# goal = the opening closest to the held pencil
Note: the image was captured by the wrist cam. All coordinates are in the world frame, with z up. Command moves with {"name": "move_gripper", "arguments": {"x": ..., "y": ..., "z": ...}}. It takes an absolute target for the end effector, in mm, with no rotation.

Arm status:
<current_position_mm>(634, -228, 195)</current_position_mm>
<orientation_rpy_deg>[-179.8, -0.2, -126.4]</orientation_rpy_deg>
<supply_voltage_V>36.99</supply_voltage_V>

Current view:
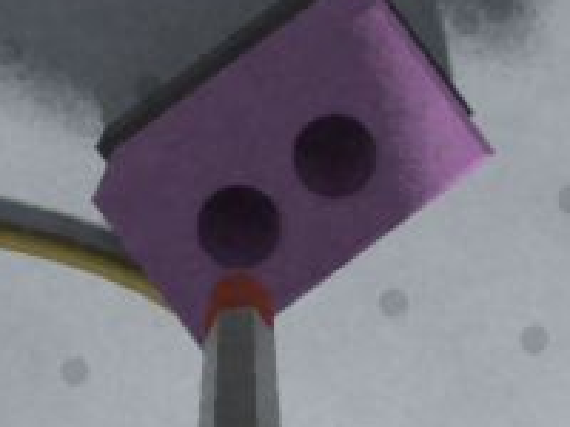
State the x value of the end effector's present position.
634
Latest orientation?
[-179.8, -0.2, -126.4]
